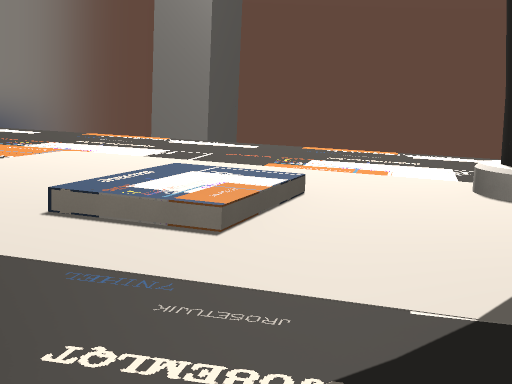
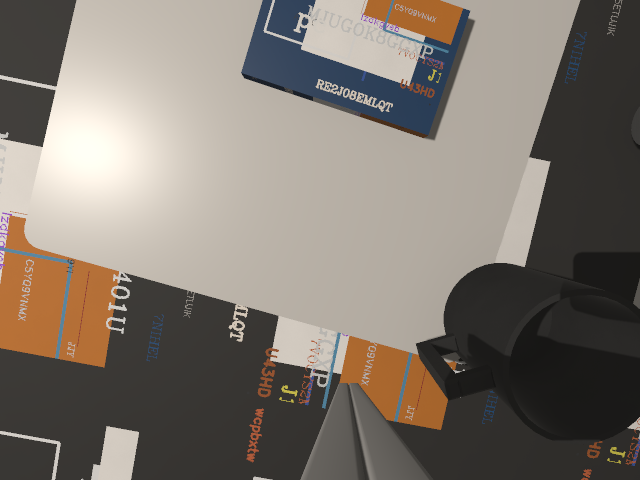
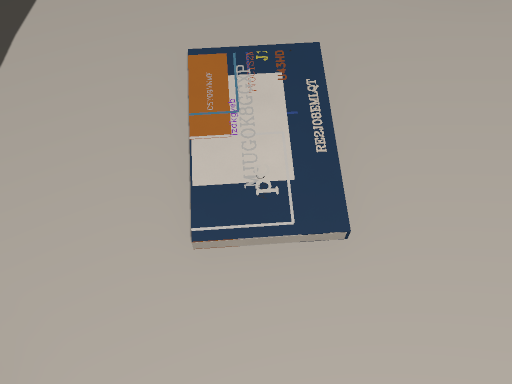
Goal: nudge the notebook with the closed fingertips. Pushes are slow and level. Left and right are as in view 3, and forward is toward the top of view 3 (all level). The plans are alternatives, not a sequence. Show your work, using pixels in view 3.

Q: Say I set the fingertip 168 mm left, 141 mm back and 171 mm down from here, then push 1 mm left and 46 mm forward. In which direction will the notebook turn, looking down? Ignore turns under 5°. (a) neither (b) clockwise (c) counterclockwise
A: Center of mass: (261, 137)
Path: (266, 278) to (264, 202)
The line of the push goes through the center of mass.
That leaves almost no lever to turn it.
Answer: a

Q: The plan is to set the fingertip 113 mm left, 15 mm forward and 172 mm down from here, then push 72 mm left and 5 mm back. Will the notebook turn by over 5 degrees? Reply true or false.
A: Center of mass: (261, 137)
Path: (344, 58) to (239, 64)
Looking along the push, its line passes 60 mm right of the center of mass.
Pushing on the right turns it counterclockwise.
Answer: true

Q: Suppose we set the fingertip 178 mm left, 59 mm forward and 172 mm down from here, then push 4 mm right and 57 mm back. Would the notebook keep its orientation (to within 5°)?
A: Center of mass: (261, 137)
Path: (250, 10) to (255, 72)
The line of the push goes through the center of mass.
That leaves almost no lever to turn it.
Answer: Yes.

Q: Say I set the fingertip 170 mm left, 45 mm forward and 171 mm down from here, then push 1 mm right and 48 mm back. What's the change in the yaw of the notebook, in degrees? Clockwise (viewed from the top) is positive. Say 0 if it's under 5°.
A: Center of mass: (261, 137)
Path: (261, 23) to (263, 77)
Looking along the push, its line passes 2 mm left of the center of mass.
That leaves almost no lever to turn it.
Answer: 0
